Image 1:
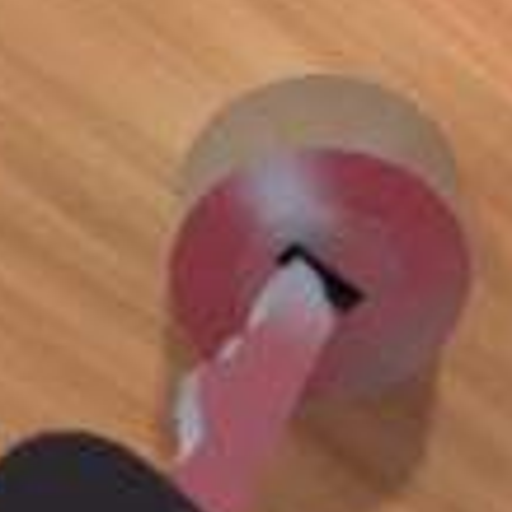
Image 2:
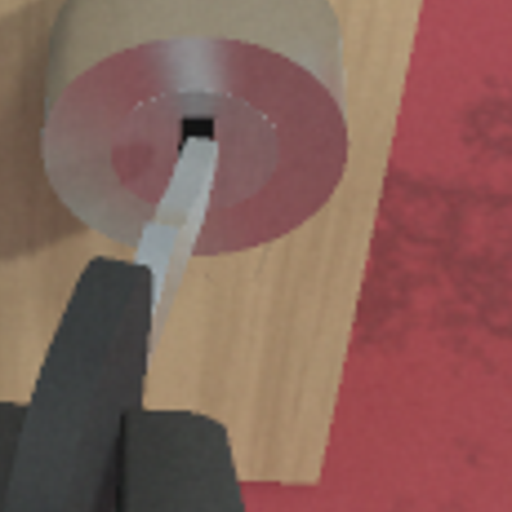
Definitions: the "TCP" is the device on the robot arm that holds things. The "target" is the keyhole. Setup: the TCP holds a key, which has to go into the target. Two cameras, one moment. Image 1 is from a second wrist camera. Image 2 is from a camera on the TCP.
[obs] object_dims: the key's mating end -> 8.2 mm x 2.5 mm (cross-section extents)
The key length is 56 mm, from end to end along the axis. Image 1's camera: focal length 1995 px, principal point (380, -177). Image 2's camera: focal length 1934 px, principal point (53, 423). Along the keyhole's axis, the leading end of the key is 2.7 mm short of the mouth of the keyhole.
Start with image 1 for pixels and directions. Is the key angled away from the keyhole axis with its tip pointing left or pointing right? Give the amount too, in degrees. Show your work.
Tip at (298, 275)
20 mm back along its center line: (219, 431)
If it were straight, that would be at (297, 433)
The difference has a component of 78.7 px left
At about 13.55 px/mm, that's 78.7 / 13.55 = 5.8 mm
Its back end leans asin(5.8 / 20) = 17° that way, so its tip points right
=> right, 17°
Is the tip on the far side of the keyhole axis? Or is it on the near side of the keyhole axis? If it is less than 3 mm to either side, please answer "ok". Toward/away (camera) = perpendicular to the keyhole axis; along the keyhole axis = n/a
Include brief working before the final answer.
Image 1: tip at (298, 275), keyhole at (320, 277)
Image 2: tip at (202, 151), keyhole at (194, 153)
Let g be the gap along the axis, d the offset away from image 1's camera, and s the offset to the right in image 1
s ≈ -1.8 mm
In image 1 it looks -0.3 mm out along the axis: 0.58 g + 0.82 d + 0.01 s = -0.3
In image 2 it looks 0.6 mm across the axis (right is positive): -0.79 d + 0.61 s = 0.6
Solving: g = 2.6 mm, d = -2.1 mm
=> ok
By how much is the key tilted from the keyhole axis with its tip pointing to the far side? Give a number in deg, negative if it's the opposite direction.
-1
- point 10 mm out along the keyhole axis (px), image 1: (320, 350)
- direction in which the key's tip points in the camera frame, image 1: [0.26, -0.38, 0.89]
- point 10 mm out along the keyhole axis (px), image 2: (194, 239)
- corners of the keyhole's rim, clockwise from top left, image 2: (181, 115), (215, 117), (206, 189), (174, 187)
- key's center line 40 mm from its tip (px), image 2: (84, 459)
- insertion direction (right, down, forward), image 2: [0.05, -0.79, 0.61]
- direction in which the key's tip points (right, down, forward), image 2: [0.25, -0.62, 0.74]
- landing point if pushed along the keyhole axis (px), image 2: (202, 129)
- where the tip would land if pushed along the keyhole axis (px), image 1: (298, 256)
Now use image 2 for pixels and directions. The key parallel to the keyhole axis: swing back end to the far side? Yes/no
yes
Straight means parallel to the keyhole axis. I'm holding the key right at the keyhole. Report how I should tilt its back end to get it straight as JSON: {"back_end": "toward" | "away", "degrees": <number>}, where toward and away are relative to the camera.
{"back_end": "away", "degrees": 13}
